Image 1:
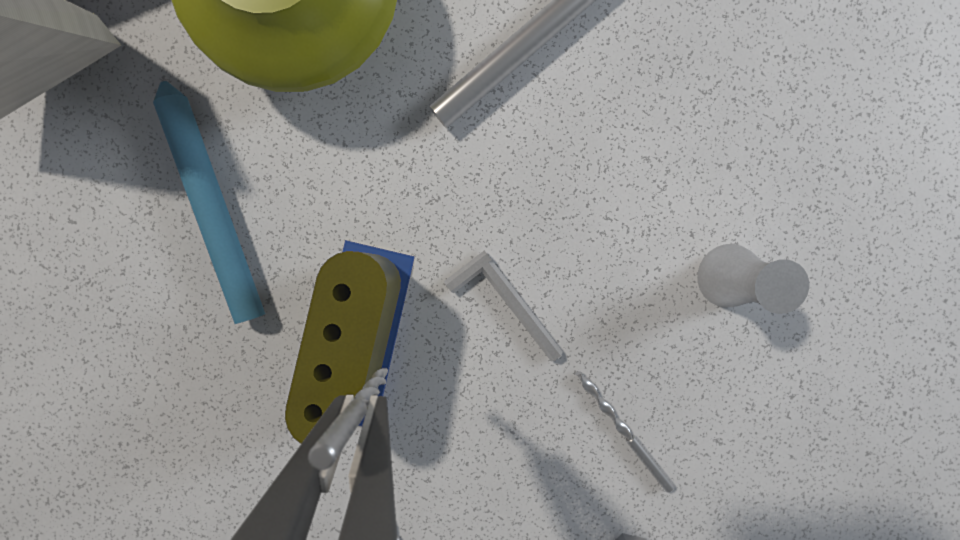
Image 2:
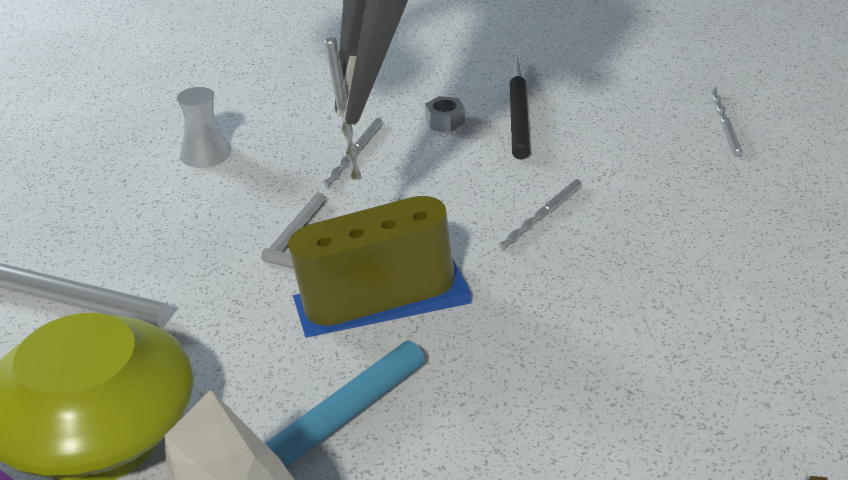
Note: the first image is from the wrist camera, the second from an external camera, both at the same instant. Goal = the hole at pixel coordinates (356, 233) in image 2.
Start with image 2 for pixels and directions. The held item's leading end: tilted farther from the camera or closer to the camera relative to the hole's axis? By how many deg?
0°
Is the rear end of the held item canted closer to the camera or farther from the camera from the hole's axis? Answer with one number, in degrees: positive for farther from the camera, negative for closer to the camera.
0
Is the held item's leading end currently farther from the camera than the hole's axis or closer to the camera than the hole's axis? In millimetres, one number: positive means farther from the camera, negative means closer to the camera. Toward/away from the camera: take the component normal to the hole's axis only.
18
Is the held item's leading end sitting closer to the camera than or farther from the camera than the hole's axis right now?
farther
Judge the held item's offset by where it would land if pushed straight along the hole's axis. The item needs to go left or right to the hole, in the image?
Left
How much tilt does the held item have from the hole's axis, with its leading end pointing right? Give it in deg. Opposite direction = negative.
0
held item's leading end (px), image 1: (382, 374)
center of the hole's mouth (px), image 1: (332, 332)
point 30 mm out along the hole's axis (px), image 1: (295, 351)
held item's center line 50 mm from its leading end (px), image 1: (329, 446)
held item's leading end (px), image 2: (356, 178)
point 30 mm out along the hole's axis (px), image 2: (342, 161)
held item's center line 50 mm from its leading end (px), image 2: (332, 52)
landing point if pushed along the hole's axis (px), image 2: (360, 201)
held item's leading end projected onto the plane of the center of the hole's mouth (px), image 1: (388, 366)
